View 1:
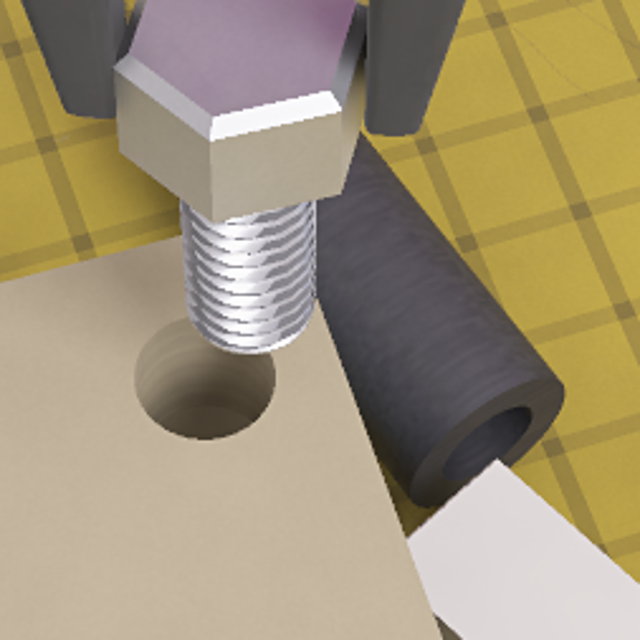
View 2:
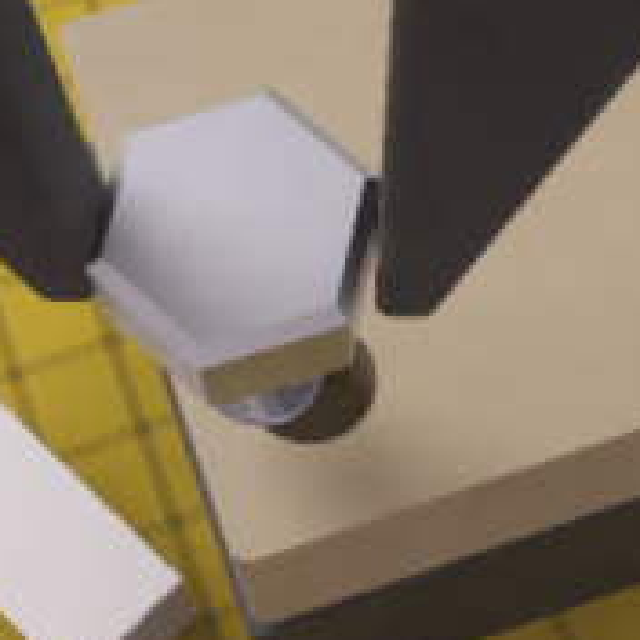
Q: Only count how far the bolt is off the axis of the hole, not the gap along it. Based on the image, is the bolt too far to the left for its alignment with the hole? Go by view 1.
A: No
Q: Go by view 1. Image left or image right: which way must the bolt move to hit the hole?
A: Image left
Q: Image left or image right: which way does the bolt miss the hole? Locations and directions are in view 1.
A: Image right
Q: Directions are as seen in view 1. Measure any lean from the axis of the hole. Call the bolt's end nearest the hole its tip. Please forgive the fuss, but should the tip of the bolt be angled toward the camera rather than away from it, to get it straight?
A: No
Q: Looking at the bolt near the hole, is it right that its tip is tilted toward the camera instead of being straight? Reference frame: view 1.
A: Yes
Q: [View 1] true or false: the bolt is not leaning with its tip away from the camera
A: true
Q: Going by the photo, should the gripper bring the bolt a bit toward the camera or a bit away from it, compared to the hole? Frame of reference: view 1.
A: A bit toward the camera, 2.8 mm.
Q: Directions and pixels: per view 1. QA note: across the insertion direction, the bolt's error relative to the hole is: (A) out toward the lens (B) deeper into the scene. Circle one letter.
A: B
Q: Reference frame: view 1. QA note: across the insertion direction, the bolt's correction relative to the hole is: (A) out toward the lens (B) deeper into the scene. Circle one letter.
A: A
